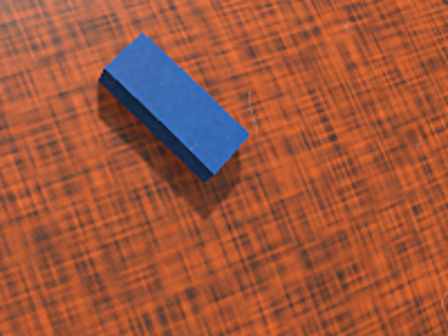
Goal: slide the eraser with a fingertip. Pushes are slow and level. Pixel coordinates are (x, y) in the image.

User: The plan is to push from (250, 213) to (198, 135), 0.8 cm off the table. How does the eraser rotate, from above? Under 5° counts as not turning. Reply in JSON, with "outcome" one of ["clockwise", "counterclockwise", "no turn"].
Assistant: {"outcome": "no turn"}
